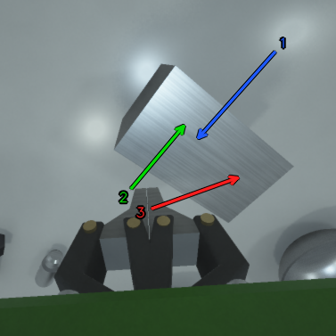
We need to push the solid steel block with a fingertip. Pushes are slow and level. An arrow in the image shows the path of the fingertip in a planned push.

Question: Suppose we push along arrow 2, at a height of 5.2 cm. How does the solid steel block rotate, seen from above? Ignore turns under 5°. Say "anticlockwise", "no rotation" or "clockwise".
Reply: clockwise
